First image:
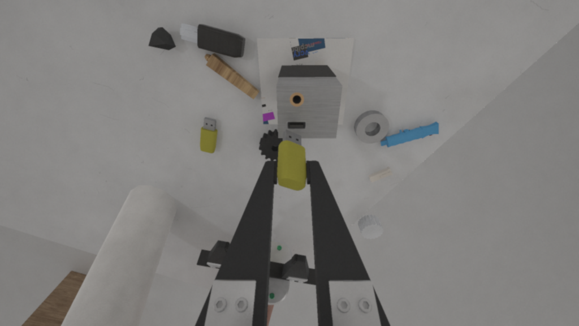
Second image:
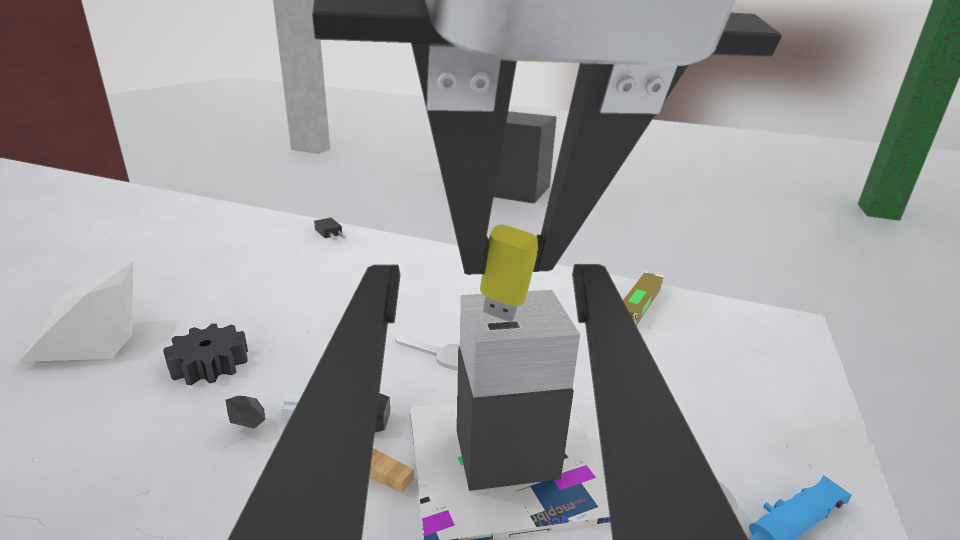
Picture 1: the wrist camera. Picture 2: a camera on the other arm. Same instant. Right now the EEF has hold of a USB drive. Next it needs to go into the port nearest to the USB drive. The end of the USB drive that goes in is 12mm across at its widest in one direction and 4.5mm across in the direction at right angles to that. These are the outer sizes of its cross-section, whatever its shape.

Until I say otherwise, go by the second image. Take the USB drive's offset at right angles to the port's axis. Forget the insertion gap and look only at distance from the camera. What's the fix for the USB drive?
Move it away from the camera.
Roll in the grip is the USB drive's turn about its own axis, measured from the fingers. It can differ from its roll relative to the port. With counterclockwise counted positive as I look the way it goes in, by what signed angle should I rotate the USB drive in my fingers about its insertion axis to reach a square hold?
30°
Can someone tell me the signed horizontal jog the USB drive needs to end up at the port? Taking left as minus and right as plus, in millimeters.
+2 mm
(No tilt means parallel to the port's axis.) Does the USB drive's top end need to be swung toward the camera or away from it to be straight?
The top end needs to be swung away from the camera.
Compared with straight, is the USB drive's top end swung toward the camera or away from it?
The top end is swung toward the camera.
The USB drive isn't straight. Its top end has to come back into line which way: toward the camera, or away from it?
away
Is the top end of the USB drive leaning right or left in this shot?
Right.
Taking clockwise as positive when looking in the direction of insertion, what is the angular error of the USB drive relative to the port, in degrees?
30°
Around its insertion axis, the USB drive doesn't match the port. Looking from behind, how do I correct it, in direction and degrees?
Counter-clockwise by 30°
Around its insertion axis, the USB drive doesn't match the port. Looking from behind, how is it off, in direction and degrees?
Clockwise by 30°
